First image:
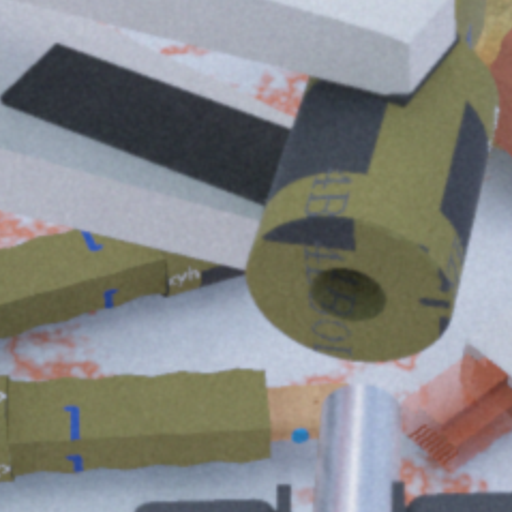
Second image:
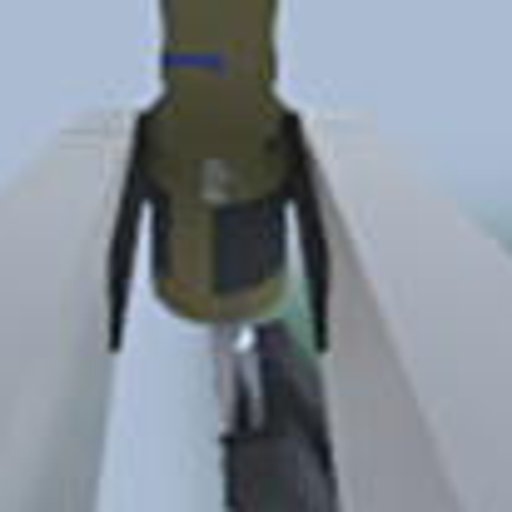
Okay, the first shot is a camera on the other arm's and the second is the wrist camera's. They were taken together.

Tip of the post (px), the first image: (362, 403)
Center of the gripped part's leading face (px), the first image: (348, 295)
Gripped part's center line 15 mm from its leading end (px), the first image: (386, 157)
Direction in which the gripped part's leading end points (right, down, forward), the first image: [-0.19, 0.75, -0.64]
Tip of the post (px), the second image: (228, 330)
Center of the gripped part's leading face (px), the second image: (218, 279)
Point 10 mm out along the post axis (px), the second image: (220, 276)
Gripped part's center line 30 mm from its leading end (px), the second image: (218, 57)
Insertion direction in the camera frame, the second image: [0.10, 0.80, 0.60]
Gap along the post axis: 11 mm
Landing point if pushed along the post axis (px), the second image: (228, 341)
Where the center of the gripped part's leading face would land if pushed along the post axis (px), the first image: (339, 403)

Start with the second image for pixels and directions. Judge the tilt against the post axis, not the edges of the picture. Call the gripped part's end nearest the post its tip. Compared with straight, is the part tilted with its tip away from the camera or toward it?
It's tilted with its tip toward the camera.

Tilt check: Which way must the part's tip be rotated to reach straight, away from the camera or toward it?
The tip must be rotated 8.4° away from the camera.

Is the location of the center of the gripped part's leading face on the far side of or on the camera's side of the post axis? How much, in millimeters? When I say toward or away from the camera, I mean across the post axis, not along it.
Camera's side, 2 mm

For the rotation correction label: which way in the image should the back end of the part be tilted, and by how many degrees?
Left, 7.0°

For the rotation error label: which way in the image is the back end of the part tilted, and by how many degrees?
Right, 7.0°
